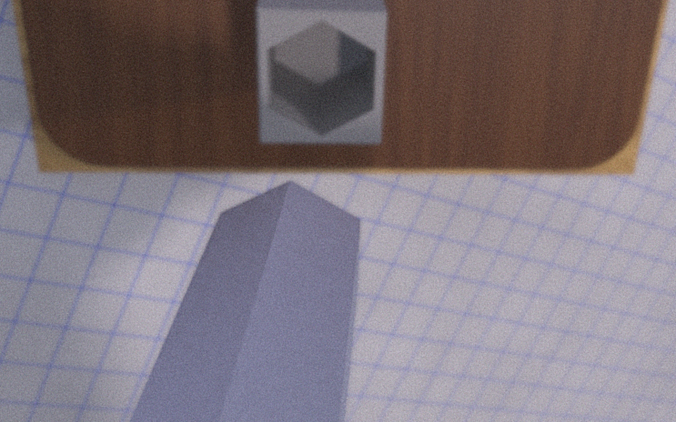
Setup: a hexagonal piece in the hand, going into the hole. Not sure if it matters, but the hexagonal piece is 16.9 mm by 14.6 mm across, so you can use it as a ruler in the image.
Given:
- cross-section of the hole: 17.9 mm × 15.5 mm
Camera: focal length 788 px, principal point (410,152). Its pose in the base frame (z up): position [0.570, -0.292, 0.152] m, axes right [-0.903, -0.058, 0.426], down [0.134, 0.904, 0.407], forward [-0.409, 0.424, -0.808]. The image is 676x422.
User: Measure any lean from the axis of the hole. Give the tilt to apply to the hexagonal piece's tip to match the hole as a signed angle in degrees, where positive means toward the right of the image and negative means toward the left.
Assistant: -6°
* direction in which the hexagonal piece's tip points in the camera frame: [0.00, -0.43, 0.90]
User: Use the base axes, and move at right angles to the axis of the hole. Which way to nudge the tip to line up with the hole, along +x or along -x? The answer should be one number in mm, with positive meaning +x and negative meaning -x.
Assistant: -3.1
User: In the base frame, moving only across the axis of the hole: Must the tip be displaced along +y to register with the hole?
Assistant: no
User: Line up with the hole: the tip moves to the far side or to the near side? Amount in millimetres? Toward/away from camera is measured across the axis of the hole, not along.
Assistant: 6.1 mm to the near side
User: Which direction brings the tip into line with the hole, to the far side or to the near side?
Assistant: near side
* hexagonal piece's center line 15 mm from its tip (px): (269,336)
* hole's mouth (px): (321,80)
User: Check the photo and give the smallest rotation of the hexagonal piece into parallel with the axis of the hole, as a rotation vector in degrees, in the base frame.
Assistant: [0, -6, 0]
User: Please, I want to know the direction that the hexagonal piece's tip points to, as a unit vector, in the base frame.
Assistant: [-0.42, 0.00, -0.91]
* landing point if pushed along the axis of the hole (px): (299,118)
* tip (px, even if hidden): (291,247)
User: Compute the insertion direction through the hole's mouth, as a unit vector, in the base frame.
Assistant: [-0.33, 0.00, -0.94]
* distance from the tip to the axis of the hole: 6.9 mm
